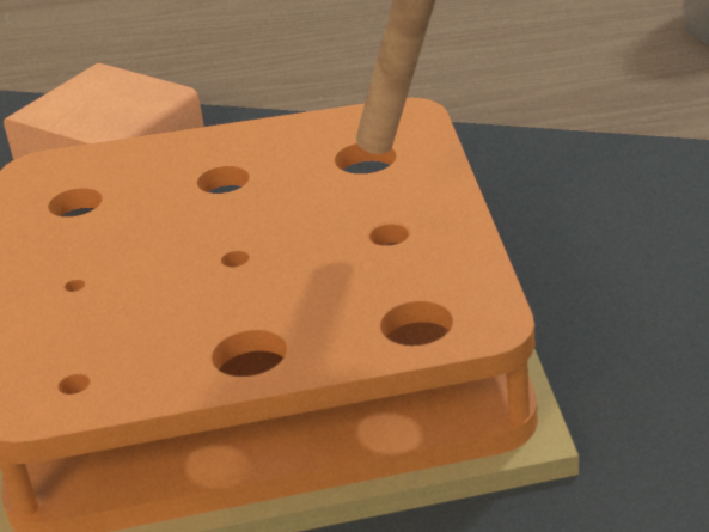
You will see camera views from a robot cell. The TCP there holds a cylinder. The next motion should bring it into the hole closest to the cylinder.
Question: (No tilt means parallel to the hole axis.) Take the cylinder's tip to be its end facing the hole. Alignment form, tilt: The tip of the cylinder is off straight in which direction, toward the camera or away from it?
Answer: The tip is off straight by 10° away from the camera.
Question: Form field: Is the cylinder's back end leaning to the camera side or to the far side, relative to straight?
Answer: The back end leans 10° to the camera side.
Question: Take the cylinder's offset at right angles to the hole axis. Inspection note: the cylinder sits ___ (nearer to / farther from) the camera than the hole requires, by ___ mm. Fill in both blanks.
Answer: Nearer to, 1.9 mm
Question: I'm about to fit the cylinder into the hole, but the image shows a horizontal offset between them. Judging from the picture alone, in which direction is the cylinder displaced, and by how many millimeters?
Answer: Left, 1.2 mm.
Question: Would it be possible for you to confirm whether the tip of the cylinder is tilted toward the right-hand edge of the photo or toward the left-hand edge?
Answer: It is tilted toward the left-hand edge.
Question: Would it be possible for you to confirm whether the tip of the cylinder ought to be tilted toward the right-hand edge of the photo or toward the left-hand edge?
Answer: It ought to be tilted toward the right-hand edge.
